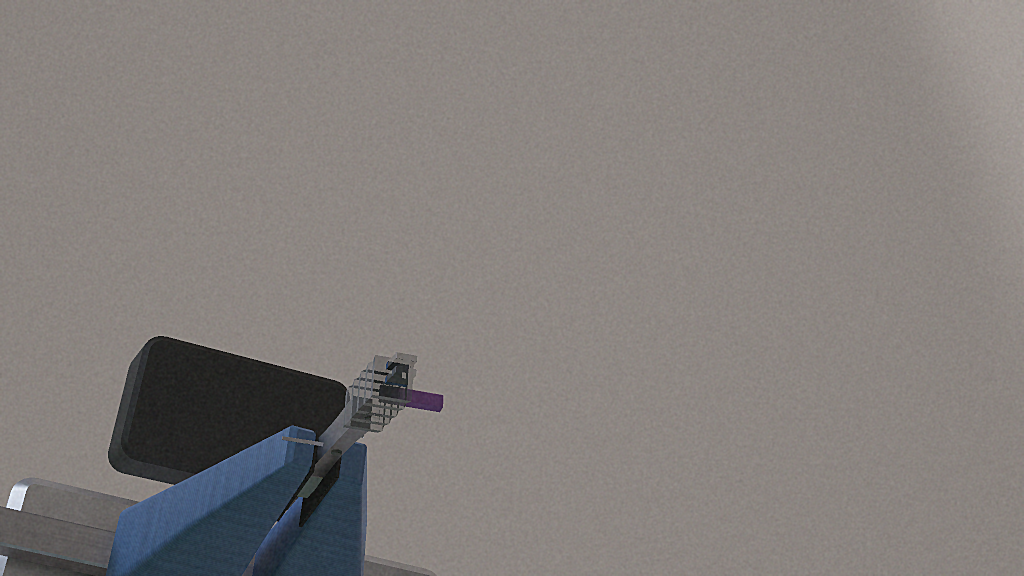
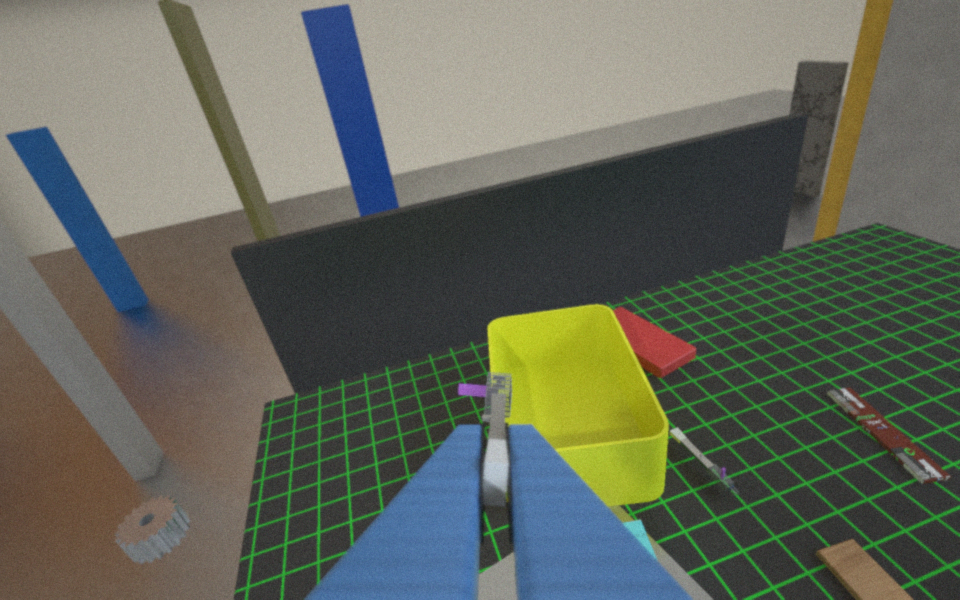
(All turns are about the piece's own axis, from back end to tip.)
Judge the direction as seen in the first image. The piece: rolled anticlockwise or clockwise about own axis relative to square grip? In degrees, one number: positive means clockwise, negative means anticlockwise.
-5
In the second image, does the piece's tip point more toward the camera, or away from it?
away
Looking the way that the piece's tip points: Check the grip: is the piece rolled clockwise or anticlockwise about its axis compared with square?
clockwise
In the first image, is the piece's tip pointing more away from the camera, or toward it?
toward
